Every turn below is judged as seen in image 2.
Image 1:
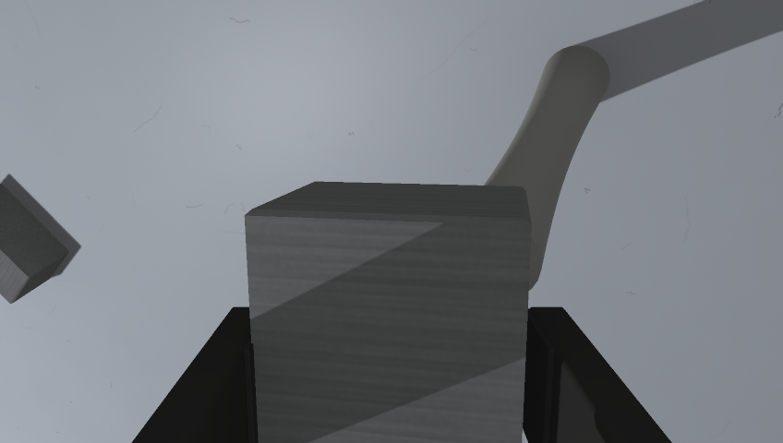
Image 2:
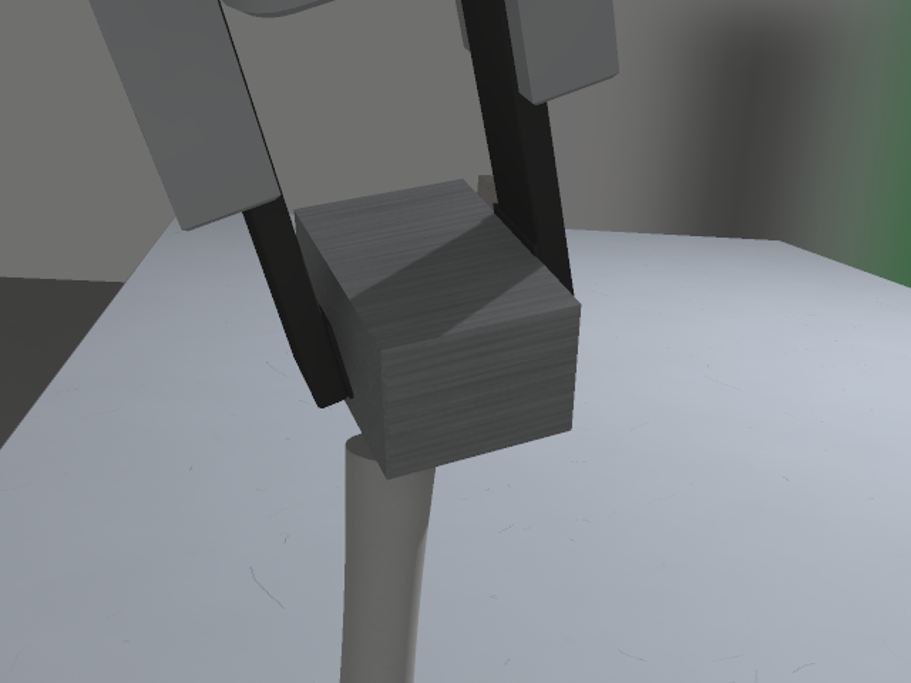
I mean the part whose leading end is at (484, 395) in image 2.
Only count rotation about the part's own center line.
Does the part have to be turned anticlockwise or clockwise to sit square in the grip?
anticlockwise
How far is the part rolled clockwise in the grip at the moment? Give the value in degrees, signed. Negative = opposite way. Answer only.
11
